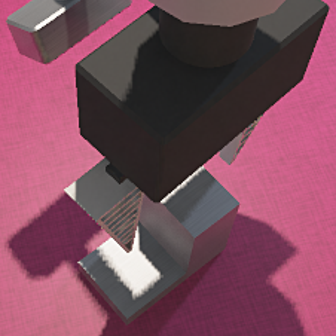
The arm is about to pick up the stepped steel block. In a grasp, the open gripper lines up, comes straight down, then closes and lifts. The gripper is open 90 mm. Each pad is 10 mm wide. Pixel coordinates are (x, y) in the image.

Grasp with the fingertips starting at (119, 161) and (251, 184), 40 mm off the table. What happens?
It slips out as the fingers close.
